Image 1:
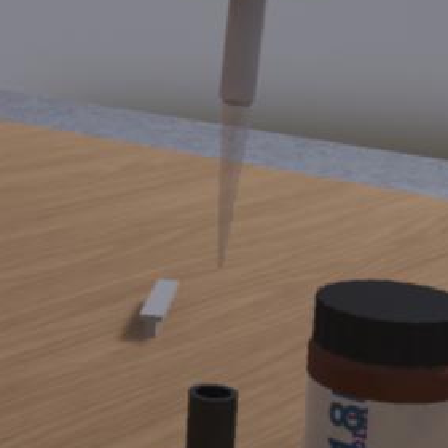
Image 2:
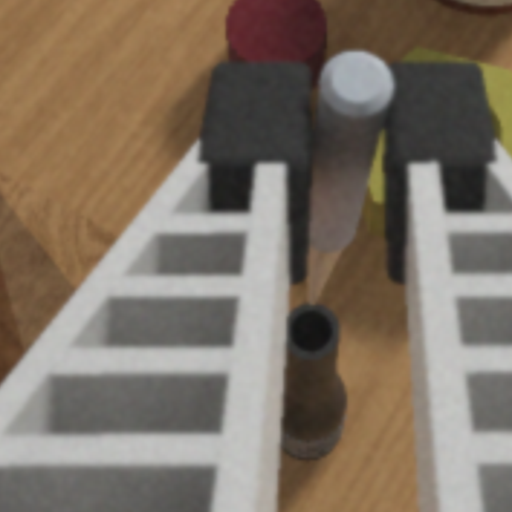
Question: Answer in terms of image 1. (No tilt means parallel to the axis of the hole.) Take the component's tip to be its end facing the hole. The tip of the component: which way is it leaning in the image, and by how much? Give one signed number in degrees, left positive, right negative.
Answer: 2.8°
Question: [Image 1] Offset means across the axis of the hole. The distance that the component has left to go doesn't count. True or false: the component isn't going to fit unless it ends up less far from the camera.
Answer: False
